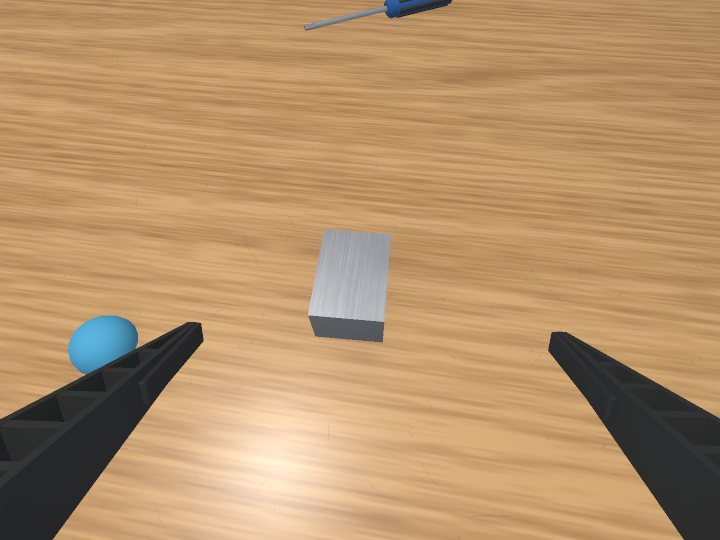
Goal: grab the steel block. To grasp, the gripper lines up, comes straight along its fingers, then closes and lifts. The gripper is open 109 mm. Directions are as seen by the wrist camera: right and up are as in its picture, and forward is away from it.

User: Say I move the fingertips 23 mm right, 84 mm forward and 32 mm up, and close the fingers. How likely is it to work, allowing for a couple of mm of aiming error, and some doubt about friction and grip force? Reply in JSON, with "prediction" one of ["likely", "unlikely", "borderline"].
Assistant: {"prediction": "borderline"}
